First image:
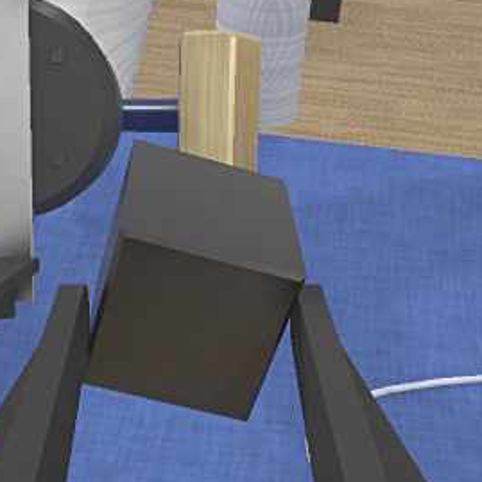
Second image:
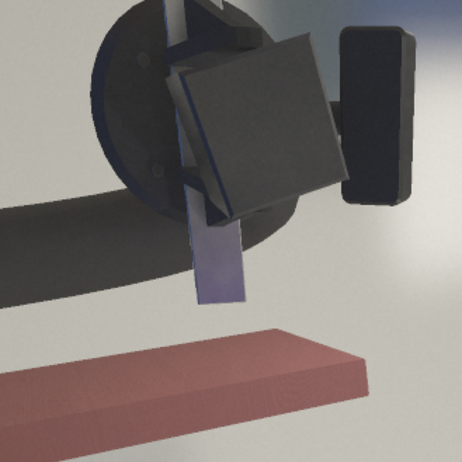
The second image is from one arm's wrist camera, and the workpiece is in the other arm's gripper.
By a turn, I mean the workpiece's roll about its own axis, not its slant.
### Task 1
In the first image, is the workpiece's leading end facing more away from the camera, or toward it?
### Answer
away
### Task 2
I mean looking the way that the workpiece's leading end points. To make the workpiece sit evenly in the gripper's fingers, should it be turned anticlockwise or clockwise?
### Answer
anticlockwise
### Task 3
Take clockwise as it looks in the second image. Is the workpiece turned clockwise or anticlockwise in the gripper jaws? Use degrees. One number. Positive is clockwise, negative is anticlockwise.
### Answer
-16
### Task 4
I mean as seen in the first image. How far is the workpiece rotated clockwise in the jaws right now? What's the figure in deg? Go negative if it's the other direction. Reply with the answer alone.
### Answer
16
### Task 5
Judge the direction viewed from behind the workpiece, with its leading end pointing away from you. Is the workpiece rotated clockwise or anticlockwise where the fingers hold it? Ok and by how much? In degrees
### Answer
clockwise, 16°
